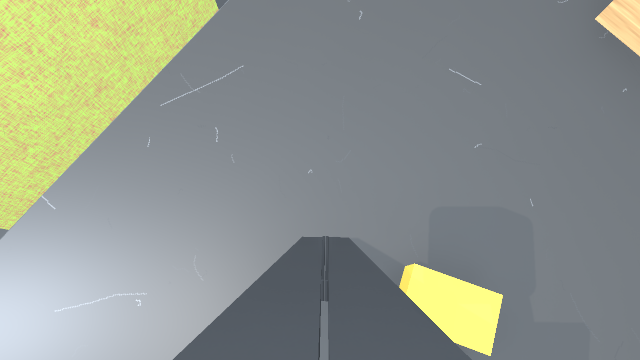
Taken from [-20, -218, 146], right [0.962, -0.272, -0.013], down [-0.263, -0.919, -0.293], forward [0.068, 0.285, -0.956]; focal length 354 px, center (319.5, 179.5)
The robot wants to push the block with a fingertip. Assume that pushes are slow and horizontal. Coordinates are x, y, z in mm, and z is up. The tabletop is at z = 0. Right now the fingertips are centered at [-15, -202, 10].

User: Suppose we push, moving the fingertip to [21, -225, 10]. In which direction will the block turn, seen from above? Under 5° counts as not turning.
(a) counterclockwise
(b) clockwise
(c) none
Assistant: b

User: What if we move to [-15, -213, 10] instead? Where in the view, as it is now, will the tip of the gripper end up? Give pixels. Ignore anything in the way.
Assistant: [332, 271]

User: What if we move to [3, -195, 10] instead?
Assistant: [364, 213]

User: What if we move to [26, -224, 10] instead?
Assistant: [447, 271]

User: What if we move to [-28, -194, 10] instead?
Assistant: [288, 233]
